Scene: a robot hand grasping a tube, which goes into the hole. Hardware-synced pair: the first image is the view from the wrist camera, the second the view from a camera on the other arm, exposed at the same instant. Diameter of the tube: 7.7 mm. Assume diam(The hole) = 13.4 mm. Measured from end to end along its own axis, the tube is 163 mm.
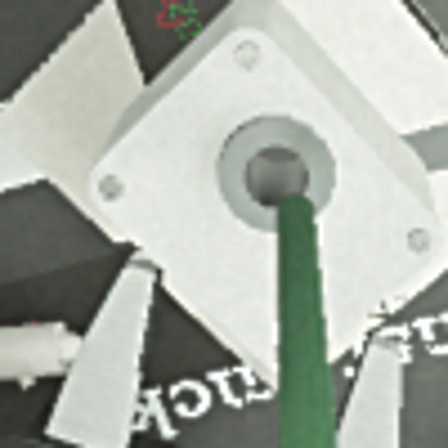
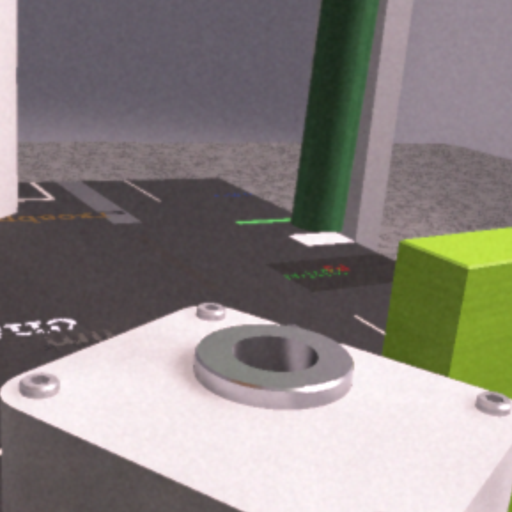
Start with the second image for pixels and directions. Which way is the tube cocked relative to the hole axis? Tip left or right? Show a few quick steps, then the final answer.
Tip at [316, 225]
20 mm back along its center line: [337, 85]
If it were straight, that would be at [332, 84]
The difference has a component of 4.8 px right
At about 7.28 px/mm, that's 4.8 / 7.28 = 0.7 mm
Its rear end leans asin(0.7 / 20) = 2° that way, so its tip points left
Answer: left
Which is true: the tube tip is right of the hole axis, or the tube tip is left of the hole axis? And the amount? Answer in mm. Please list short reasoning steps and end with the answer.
Tip at [316, 225], hole at [275, 353]
Gap along the axis ≈ 20.2 mm
Pushed straight in, it lands at [301, 352]
Its miss has a component of 26.3 px right
Scale that way ≈ 6.51 px/mm
Offset = 26.3 / 6.51 = 4.0 mm
Answer: right, 4.0 mm
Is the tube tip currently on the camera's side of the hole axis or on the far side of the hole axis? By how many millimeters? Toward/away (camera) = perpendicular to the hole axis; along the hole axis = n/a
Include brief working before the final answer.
The second image: tip at [316, 225], hole at [275, 353]
The first image: tip at [295, 213], hole at [276, 178]
Let g be the gap along the axis, d the offset away from the second image's camera, and s the offset to the right in the second image
s ≈ 4.0 mm
In the second image it looks 19.0 mm out along the axis: 0.92 g + 0.4 d - 0.01 s = 19.0
In the first image it looks 6.0 mm out along the axis: 0.32 g - 0.93 d + 0.21 s = 6.0
Solving: g = 20.1 mm, d = 1.4 mm
Answer: far side, 1.4 mm
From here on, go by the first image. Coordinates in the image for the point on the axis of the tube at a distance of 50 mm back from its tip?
[301, 328]
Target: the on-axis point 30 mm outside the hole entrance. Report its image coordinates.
[271, 231]
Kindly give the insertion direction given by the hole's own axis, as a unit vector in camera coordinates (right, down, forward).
[0.00, -0.53, 0.85]
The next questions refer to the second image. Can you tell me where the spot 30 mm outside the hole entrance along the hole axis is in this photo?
[295, 157]
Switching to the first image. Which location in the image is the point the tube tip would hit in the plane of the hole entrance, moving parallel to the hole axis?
[297, 178]
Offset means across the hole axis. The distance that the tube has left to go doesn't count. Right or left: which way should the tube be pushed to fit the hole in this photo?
It should be pushed to the left.
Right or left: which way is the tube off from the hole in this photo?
It's off to the right.
